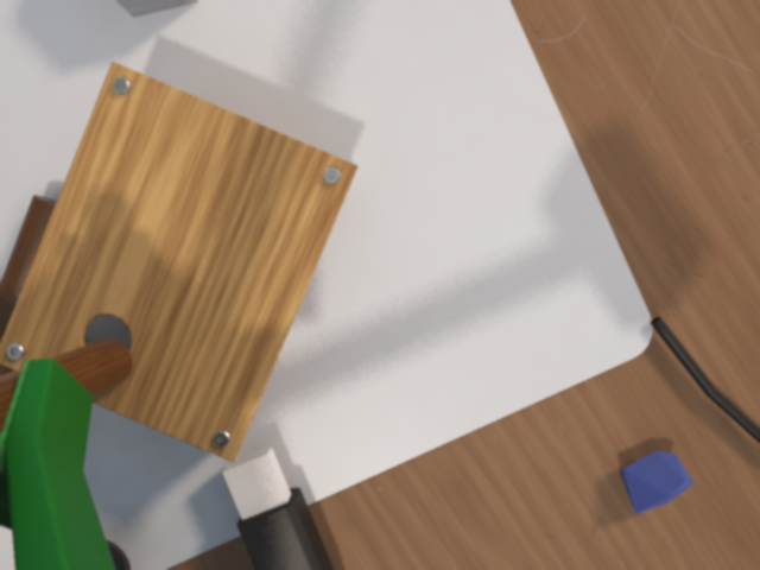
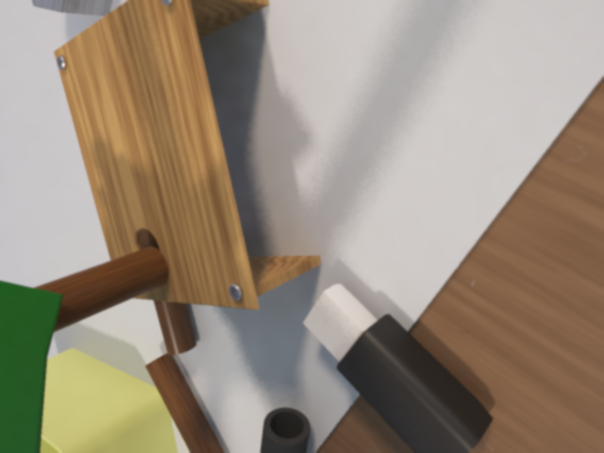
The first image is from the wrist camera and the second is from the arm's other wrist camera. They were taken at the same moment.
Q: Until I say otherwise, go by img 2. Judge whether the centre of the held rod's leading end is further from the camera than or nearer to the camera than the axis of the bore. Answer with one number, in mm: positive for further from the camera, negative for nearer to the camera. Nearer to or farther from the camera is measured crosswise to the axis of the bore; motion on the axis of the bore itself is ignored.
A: -2.2
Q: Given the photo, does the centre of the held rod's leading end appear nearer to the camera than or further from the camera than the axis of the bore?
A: nearer
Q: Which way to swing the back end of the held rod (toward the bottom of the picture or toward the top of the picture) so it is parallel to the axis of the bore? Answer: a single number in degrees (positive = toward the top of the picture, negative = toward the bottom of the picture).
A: 1
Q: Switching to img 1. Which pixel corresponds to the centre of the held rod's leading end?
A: (108, 362)
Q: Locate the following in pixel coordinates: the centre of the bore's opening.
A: (105, 339)
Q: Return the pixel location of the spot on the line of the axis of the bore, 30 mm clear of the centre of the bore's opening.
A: (45, 357)
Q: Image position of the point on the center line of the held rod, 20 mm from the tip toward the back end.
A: (73, 378)
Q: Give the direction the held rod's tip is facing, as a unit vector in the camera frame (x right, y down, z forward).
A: [-0.01, -0.07, 1.00]
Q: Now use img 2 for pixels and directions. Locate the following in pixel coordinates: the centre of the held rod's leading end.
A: (155, 266)
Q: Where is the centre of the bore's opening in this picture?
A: (147, 249)
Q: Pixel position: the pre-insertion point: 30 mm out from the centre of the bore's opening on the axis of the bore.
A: (57, 278)
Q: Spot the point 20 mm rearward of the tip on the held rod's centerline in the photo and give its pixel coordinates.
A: (100, 287)
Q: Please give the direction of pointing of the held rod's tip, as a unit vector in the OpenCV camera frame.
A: [0.60, -0.26, 0.76]
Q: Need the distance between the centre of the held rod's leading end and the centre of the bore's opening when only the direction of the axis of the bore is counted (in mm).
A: 0.4
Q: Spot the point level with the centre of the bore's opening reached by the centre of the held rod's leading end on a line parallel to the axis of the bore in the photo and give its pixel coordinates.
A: (156, 265)
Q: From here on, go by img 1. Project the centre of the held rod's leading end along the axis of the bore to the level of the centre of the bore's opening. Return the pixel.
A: (109, 362)
